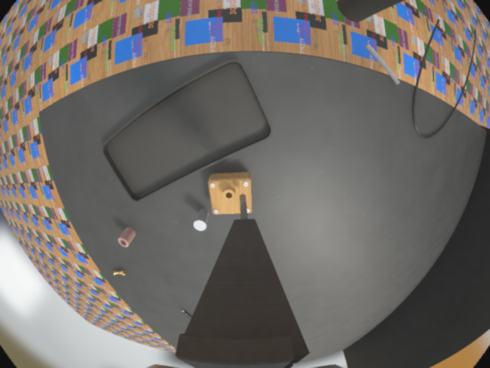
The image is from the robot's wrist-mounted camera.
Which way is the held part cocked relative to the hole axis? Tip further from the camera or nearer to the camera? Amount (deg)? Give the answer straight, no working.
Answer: further, 0.2°
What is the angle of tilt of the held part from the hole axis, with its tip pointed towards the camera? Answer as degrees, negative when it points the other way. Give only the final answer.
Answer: -0.2
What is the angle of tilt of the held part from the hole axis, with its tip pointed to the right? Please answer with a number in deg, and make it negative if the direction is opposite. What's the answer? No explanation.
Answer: -1.7
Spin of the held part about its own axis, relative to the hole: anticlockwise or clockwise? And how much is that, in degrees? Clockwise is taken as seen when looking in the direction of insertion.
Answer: Unclear from this view: probably between 9.0° clockwise and 30.0° anticlockwise. A closer look or another angle would help.
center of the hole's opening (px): [228, 195]
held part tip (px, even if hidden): [242, 196]
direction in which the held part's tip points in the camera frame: [-0.04, -0.42, 0.90]
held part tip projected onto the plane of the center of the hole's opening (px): [242, 195]
